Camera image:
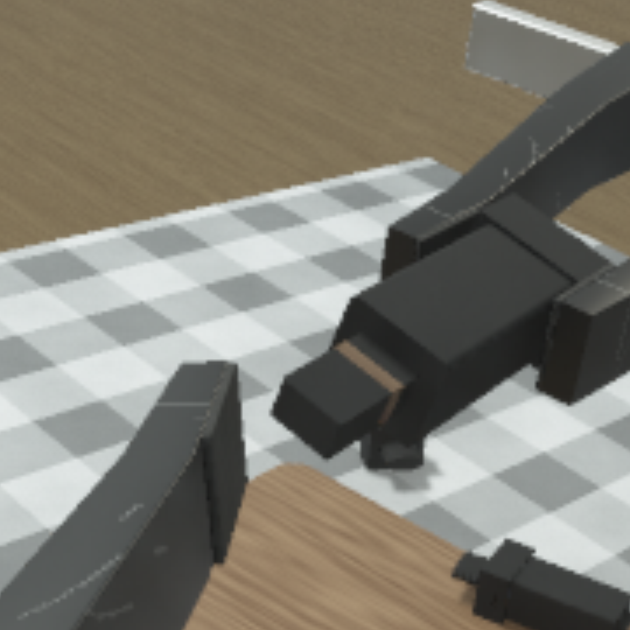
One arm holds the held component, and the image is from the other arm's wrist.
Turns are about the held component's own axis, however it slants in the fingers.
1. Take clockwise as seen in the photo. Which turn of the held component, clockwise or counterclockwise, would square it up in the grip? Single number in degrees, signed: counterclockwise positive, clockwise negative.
14
